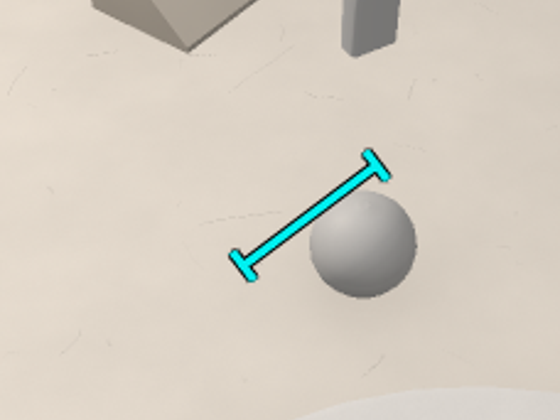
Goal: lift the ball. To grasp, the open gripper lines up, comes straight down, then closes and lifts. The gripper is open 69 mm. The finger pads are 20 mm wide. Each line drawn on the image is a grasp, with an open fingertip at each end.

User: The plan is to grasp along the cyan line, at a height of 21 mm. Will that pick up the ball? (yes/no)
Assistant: no
